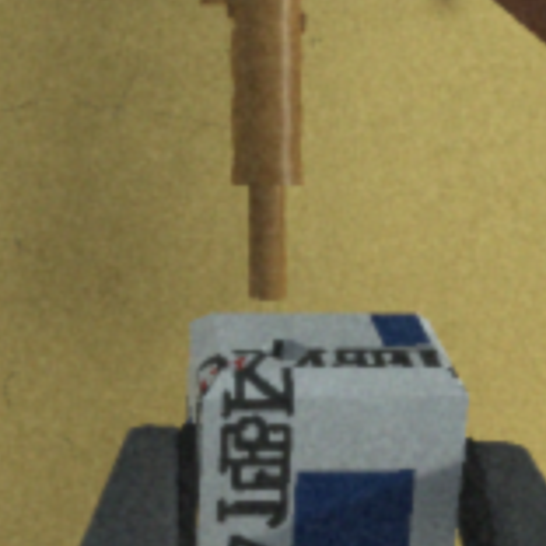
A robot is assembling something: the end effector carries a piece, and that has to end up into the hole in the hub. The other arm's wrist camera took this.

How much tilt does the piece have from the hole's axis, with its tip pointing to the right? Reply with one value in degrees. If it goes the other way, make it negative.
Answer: +3

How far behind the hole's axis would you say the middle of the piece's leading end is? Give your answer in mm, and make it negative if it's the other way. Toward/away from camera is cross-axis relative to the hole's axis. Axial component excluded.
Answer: +5

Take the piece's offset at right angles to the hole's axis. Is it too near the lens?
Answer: No

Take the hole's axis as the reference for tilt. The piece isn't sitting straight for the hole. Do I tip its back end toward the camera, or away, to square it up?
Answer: Toward

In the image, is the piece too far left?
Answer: Yes

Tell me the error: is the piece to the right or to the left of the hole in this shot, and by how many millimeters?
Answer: To the left, 2 millimeters
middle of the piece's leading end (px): [267, 298]
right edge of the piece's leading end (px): [286, 298]
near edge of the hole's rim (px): [284, 360]
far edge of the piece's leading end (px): [268, 295]
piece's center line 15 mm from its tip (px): [266, 154]
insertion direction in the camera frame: [-0.02, 0.97, 0.26]
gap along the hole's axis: 3 mm
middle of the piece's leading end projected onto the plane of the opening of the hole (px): [266, 324]
